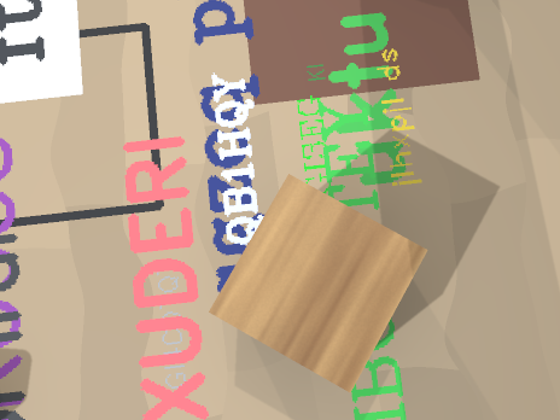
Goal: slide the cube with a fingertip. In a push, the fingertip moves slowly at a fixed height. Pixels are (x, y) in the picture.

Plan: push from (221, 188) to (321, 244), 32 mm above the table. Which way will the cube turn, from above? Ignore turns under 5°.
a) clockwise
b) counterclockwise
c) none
a
